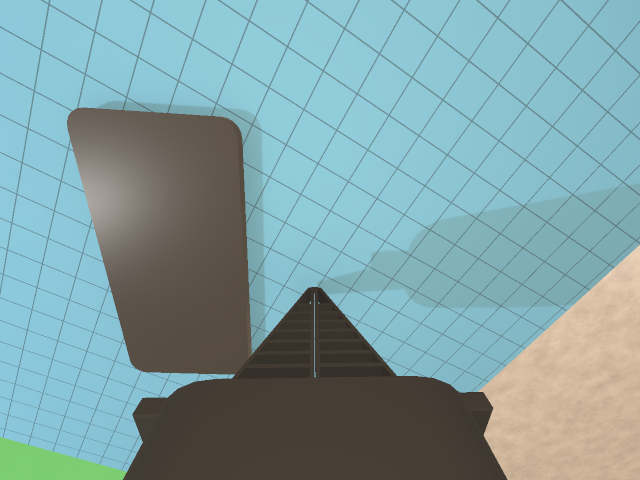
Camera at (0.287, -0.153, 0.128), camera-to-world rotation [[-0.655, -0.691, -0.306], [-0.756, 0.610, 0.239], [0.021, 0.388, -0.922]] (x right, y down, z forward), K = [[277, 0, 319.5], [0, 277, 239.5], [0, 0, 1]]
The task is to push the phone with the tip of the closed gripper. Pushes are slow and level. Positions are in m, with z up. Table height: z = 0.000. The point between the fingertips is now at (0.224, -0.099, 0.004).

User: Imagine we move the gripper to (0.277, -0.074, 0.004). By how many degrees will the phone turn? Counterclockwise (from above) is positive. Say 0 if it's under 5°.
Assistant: 10

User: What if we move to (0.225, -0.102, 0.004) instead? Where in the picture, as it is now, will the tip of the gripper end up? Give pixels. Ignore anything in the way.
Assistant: (319, 289)

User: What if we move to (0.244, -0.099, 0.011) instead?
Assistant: (287, 275)
